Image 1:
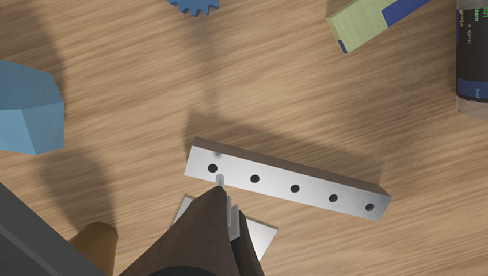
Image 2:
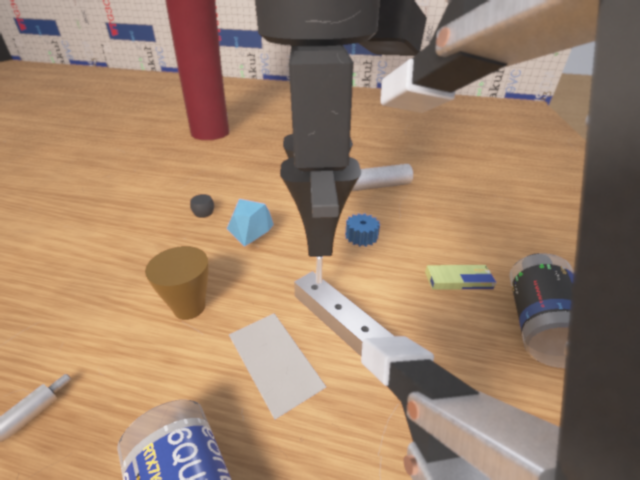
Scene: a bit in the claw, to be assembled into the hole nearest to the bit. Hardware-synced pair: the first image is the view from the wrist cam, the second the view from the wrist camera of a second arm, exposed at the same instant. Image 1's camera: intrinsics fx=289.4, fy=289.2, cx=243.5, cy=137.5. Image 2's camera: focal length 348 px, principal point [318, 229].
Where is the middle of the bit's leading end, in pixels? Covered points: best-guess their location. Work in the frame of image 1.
[220, 177]
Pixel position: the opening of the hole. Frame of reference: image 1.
[212, 168]
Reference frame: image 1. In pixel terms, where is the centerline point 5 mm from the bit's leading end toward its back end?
[219, 181]
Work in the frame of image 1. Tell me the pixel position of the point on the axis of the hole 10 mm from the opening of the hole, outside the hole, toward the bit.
[212, 176]
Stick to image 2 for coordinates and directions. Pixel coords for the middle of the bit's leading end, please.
[319, 281]
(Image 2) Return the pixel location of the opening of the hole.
[314, 287]
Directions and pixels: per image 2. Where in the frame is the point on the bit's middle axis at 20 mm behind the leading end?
[319, 260]
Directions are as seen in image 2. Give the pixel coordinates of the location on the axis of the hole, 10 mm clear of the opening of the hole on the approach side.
[314, 277]
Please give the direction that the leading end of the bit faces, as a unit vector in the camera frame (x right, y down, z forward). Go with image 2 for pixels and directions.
[-0.02, 0.82, 0.57]
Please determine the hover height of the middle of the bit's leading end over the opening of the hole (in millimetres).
8.5 mm
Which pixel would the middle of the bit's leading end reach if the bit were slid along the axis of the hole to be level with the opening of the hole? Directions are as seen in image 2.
[318, 290]
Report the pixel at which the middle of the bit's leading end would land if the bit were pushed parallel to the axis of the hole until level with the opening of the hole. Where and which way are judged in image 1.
[220, 170]
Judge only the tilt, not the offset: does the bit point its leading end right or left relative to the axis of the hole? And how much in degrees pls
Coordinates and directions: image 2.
0°
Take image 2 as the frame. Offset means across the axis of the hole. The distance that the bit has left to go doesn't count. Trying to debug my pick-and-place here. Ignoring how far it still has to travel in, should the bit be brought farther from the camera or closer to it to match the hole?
Farther
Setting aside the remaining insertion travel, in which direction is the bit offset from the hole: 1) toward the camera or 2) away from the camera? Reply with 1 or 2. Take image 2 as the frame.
1
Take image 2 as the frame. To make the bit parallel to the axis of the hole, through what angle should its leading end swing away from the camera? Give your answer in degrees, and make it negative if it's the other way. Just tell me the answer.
1
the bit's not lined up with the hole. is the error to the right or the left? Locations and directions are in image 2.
to the right
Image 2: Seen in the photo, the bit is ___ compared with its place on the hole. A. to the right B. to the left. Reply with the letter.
A
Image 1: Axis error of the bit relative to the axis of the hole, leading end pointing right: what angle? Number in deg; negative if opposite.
1
